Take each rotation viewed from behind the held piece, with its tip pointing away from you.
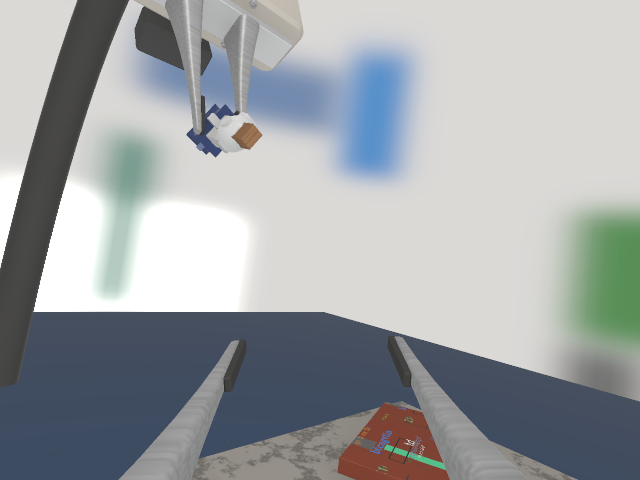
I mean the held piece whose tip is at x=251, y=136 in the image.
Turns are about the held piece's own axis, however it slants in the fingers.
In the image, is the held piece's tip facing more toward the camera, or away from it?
Toward

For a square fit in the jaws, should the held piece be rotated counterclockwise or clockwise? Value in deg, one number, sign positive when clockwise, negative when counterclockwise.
27

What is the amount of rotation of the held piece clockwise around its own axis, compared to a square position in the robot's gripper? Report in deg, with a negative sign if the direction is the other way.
-27
